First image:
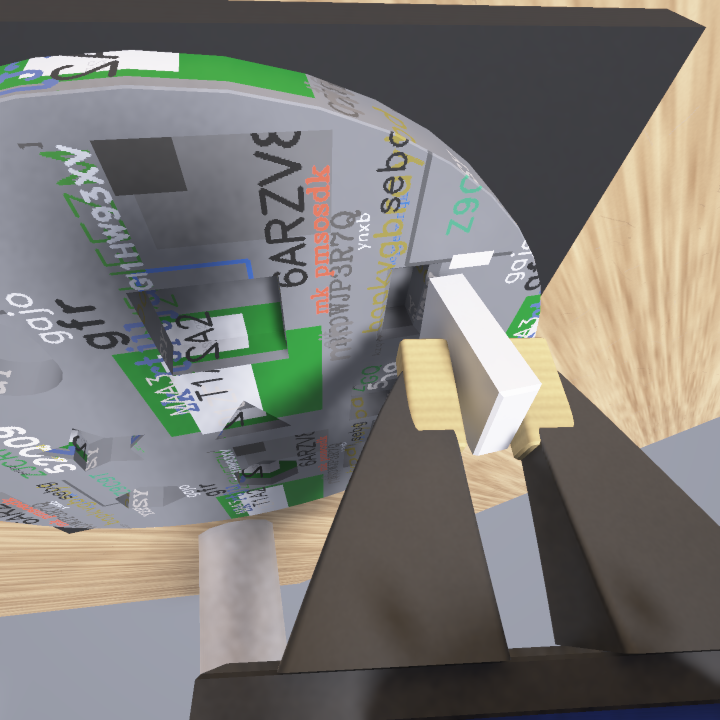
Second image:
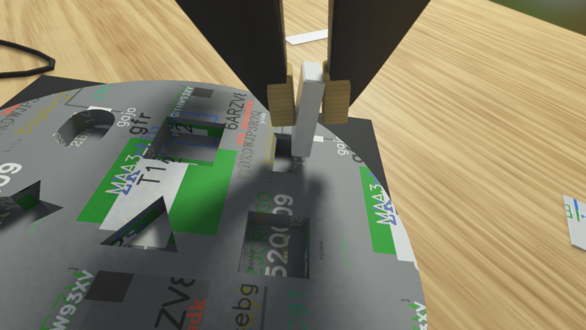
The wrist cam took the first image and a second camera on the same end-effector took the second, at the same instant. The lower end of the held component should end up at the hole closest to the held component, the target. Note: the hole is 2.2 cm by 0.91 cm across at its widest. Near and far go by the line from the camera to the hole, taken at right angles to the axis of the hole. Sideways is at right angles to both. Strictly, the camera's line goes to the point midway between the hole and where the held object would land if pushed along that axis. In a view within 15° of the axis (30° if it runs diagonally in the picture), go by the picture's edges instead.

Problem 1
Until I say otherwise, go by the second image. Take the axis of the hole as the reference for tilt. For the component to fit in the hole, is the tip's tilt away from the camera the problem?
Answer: No

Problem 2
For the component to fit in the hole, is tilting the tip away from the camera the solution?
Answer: Yes

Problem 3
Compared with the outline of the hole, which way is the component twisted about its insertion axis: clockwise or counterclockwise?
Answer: It's twisted counterclockwise.

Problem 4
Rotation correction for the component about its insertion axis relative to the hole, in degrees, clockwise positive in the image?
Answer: +2

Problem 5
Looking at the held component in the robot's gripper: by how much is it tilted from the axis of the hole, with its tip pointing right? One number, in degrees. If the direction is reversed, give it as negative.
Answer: +1

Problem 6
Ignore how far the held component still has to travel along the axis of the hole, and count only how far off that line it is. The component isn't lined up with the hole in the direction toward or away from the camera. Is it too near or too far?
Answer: Too far

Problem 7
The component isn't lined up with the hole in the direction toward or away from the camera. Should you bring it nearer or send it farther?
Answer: Nearer
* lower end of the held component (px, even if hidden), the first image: [437, 309]
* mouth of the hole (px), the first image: [406, 305]
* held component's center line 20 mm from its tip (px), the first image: [472, 368]
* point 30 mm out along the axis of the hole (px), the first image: [449, 407]
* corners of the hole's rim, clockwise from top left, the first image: [395, 274], [432, 270], [415, 330], [383, 335]
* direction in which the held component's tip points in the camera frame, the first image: [-0.24, -0.71, 0.66]
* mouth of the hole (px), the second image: [284, 152]
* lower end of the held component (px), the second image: [299, 144]
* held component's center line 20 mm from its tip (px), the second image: [306, 105]
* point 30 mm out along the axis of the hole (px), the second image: [293, 97]
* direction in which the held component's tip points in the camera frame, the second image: [-0.13, 0.76, 0.63]
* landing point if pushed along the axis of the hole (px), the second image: [298, 150]
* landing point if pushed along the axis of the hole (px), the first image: [431, 296]

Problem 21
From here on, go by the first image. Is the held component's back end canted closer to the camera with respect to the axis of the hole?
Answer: yes
